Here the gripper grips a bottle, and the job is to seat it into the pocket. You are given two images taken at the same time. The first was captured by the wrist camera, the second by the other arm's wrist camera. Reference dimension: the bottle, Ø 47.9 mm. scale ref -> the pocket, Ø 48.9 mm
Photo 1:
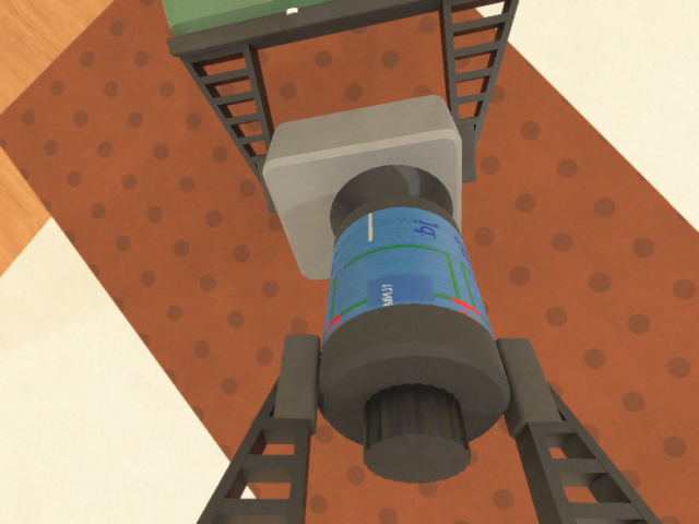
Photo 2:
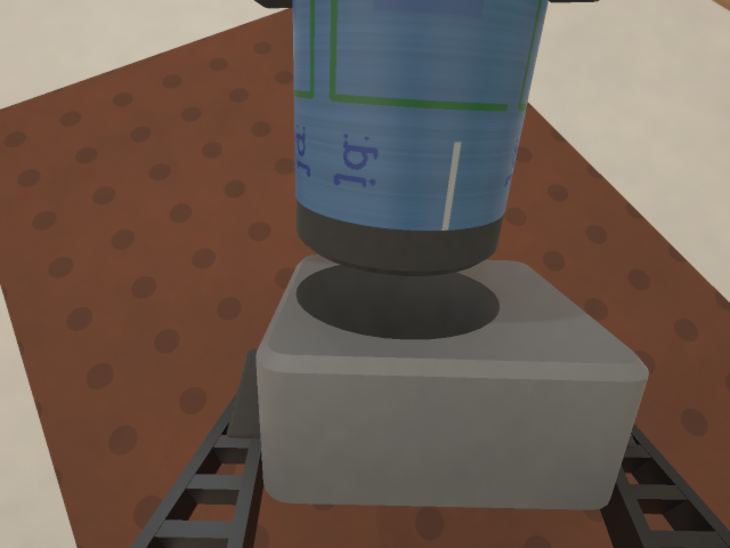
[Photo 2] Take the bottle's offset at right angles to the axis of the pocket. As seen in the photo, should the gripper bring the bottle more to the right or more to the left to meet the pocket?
It should bring it more to the right.

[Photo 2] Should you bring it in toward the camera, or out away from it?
In toward the camera

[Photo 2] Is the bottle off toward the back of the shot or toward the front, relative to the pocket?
Toward the back

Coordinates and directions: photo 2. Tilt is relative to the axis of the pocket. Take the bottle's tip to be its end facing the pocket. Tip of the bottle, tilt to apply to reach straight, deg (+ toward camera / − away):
5.4°

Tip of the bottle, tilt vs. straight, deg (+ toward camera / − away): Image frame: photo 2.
-5.4°

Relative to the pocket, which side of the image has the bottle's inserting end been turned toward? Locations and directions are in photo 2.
Left
